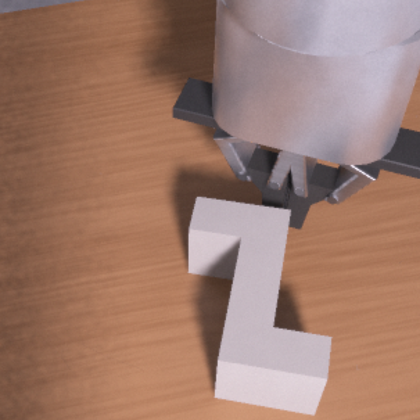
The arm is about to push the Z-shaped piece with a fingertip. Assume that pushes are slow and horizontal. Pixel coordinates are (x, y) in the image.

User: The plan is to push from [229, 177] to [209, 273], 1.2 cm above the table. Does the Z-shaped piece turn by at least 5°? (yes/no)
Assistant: yes
